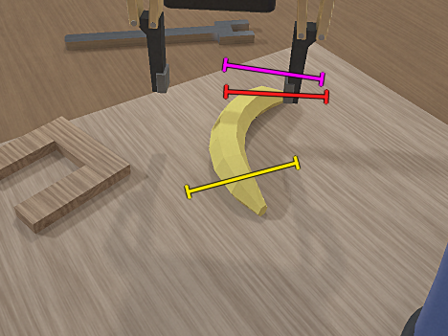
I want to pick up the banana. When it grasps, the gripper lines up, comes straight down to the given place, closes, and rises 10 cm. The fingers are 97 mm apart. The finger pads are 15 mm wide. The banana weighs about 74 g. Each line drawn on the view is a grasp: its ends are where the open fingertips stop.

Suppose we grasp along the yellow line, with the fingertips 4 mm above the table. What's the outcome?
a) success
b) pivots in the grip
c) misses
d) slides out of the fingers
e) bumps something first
a
